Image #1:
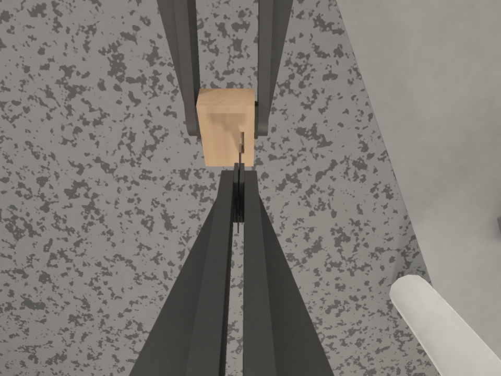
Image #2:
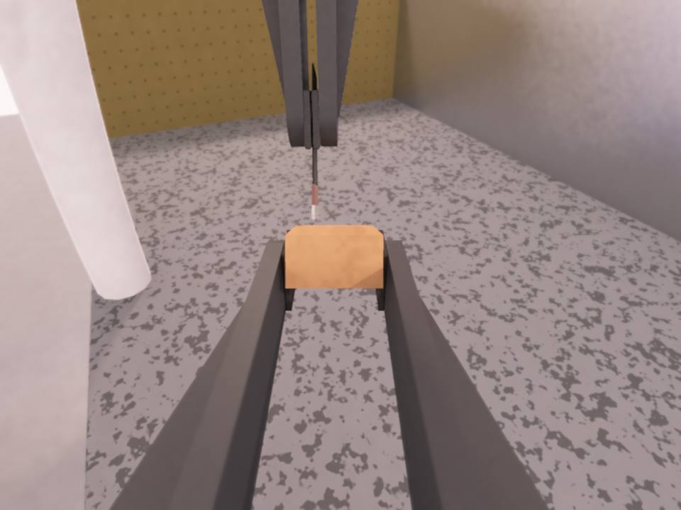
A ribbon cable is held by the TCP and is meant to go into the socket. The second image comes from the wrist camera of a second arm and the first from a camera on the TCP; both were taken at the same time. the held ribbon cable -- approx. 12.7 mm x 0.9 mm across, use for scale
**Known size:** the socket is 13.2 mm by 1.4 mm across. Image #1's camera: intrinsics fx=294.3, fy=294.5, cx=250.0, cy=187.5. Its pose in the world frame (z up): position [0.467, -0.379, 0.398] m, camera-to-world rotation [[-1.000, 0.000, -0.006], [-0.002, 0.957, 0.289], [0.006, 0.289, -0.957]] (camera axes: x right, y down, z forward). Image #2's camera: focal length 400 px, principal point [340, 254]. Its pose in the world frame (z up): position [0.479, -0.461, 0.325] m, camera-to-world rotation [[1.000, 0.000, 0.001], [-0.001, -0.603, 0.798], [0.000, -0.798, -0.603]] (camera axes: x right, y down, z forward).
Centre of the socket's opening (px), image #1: [242, 143]
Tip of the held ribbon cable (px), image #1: [240, 148]
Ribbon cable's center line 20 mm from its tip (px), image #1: [239, 179]
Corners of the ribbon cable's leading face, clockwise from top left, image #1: [239, 138], [241, 138], [241, 158], [239, 158]
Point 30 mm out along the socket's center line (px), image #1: [241, 191]
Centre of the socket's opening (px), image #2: [311, 225]
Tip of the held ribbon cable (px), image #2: [315, 218]
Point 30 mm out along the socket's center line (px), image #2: [311, 124]
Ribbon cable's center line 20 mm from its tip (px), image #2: [314, 151]
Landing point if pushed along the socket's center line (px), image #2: [315, 225]
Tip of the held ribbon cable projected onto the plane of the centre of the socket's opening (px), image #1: [240, 145]
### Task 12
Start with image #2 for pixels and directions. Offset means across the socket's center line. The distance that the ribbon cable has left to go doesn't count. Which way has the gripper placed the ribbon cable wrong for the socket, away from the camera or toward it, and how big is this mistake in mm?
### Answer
Away from the camera, 1.4 mm.
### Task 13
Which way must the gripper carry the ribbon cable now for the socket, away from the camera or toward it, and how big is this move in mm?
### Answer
Toward the camera, 1.4 mm.
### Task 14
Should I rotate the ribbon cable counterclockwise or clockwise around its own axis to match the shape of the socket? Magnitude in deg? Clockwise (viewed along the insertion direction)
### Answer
1.3 degrees counterclockwise
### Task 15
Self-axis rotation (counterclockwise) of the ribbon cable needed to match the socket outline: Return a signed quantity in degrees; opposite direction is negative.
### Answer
1.3
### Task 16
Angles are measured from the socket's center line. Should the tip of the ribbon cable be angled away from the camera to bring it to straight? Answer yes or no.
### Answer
no
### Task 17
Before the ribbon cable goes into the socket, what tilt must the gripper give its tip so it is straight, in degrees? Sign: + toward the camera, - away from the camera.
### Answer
+1.6°
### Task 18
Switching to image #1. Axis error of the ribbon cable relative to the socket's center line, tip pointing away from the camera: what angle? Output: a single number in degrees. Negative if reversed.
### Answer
1.6
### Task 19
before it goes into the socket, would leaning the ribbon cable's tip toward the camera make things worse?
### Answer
no
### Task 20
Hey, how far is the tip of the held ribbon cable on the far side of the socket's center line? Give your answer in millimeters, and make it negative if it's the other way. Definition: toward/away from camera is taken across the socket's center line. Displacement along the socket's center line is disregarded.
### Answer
1.5
